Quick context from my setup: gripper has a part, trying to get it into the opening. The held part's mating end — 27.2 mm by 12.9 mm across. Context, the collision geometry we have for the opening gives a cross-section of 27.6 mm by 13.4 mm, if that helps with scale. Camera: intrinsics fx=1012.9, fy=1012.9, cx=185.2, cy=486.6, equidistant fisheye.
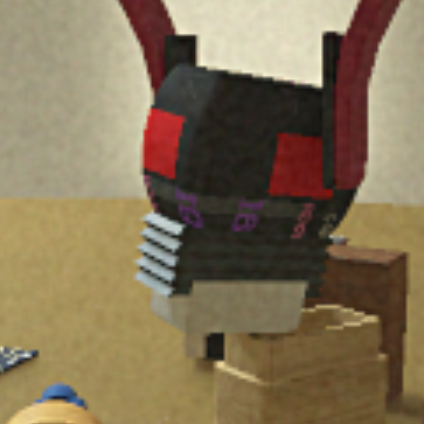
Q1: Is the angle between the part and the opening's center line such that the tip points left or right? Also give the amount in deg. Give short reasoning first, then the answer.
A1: Tip at (224, 322)
30 mm back along its center line: (251, 175)
If it were straight, that would be at (222, 172)
The difference has a component of 29.3 px right
At about 5.26 px/mm, that's 29.3 / 5.26 = 5.6 mm
Its top leans asin(5.6 / 30) = 11° that way, so its tip points left
Answer: left, 11°
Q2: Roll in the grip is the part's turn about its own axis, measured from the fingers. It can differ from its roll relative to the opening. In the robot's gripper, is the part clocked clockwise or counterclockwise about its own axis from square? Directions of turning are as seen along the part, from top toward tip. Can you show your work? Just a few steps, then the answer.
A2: Across its tip, its midline runs from (169, 323) to (275, 321)
Square in the fingers, that would run from (193, 334) to (251, 312)
So it's rolled about 29° clockwise
Answer: clockwise
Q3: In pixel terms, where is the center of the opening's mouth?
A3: (303, 321)
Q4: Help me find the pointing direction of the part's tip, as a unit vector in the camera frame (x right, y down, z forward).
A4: [-0.16, 0.89, 0.43]
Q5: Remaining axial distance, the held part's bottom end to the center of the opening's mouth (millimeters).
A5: 2.7 mm
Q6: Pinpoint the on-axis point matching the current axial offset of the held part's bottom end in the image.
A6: (303, 309)
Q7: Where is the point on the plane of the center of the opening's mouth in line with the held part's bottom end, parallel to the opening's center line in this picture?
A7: (224, 335)
